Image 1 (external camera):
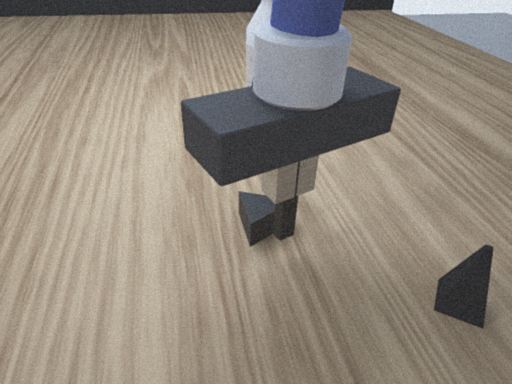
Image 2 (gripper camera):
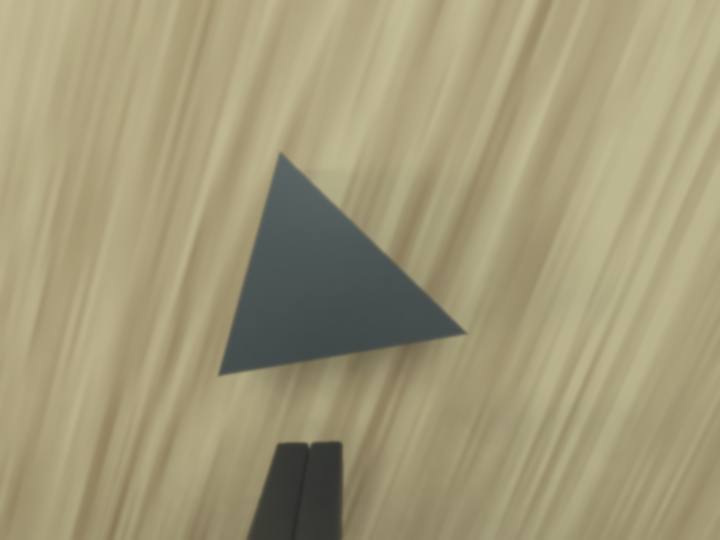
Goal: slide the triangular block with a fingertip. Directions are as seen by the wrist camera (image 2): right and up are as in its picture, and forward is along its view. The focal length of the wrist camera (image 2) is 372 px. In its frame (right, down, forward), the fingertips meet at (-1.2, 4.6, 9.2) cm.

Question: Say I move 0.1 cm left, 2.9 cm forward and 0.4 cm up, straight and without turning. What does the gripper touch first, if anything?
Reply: The table

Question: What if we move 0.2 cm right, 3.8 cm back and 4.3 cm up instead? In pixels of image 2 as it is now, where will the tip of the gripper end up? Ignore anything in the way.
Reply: (289, 296)

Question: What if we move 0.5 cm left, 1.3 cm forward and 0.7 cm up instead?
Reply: (300, 408)

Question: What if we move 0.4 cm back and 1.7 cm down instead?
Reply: (308, 538)
